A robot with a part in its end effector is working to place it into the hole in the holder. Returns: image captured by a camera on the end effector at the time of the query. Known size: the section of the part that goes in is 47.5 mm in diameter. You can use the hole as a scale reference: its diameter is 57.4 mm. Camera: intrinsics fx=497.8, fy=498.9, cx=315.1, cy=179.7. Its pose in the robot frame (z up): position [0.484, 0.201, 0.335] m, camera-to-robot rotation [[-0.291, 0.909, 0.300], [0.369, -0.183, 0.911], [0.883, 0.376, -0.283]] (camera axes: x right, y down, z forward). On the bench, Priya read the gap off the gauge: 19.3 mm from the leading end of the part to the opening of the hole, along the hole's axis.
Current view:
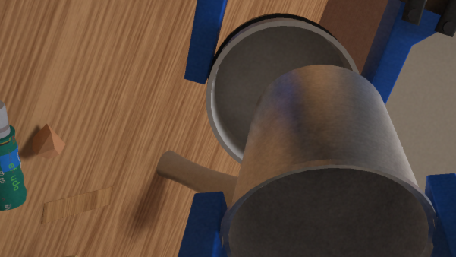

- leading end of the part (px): [319, 124]
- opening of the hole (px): [286, 103]
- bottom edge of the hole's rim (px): [287, 173]
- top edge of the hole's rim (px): [284, 25]
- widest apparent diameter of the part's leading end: 133 px
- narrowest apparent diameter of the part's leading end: 109 px
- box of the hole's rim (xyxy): [211, 26, 358, 172]
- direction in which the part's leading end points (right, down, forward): [-0.04, -0.67, 0.74]
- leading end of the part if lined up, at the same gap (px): [289, 114]
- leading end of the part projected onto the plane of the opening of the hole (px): [313, 112]

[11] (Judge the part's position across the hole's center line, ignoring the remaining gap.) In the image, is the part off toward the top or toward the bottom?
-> Bottom

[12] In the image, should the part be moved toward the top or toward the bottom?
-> Top

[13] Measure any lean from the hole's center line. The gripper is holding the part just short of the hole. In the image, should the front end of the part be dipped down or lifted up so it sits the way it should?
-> down

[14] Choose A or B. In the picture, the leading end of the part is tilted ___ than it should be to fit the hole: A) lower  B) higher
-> B

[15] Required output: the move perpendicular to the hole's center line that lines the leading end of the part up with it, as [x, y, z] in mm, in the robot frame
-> [-0.5, -5.7, -9.9]

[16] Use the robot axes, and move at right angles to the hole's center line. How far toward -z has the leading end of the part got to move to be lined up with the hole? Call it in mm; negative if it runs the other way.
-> 9.9

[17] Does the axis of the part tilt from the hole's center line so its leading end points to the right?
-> yes

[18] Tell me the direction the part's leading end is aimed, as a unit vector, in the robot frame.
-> [-0.38, 0.78, -0.50]
